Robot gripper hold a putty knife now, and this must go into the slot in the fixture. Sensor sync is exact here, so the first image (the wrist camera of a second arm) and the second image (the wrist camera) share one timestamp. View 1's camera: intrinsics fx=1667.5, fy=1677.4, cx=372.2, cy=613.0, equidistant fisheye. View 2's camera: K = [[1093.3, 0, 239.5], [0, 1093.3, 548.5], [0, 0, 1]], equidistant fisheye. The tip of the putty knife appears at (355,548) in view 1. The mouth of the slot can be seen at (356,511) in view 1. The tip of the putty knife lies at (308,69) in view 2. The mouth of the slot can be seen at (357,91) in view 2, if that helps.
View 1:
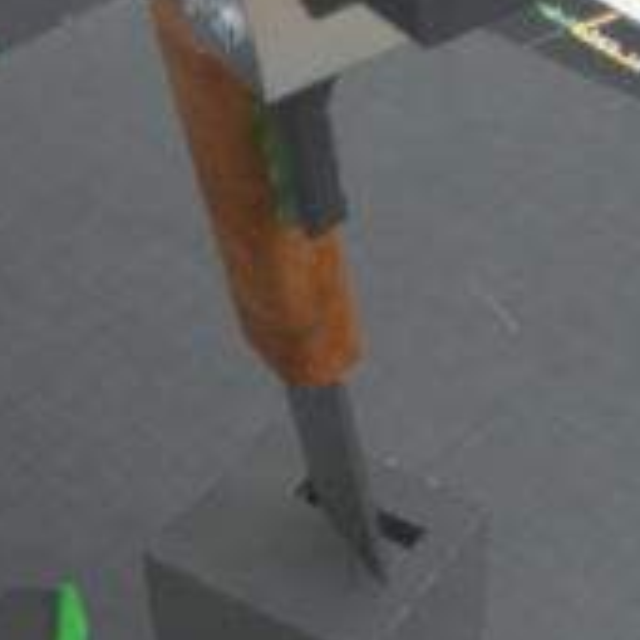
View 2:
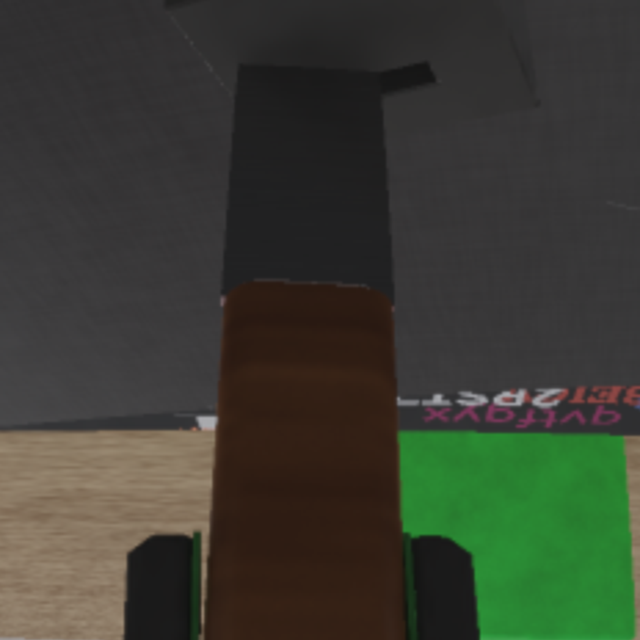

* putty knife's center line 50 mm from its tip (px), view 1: (298,324)
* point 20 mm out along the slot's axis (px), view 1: (355,421)
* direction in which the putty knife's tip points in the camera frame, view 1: [0.15, 0.58, 0.80]
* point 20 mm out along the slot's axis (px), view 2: (357,197)
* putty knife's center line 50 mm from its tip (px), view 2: (307,337)
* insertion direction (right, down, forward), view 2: [0.05, -0.95, 0.30]
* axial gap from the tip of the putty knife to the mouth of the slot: 0.6 mm
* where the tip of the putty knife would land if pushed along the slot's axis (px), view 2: (308,66)
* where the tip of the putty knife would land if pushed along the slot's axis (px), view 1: (355,550)
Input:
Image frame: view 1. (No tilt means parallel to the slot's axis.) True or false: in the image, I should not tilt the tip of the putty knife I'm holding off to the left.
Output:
False
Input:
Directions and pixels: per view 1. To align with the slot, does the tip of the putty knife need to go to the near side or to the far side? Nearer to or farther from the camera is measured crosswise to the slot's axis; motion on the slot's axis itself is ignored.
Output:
far side
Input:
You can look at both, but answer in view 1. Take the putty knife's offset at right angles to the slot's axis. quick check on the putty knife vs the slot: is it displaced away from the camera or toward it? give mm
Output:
toward the camera, 8.8 mm
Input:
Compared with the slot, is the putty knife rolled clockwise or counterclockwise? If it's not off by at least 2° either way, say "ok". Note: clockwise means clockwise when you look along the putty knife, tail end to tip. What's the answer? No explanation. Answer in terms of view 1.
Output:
clockwise
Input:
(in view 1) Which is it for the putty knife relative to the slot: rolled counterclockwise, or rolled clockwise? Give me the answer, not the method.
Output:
clockwise
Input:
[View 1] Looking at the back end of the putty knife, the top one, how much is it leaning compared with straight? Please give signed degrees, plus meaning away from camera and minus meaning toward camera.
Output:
-4.3°
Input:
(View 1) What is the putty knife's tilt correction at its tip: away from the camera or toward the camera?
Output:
The tip needs 4.3° toward the camera.
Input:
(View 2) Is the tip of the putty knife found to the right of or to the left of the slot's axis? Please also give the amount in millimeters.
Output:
left, 7.1 mm
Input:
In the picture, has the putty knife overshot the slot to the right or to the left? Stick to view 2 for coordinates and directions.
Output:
It has overshot to the left.
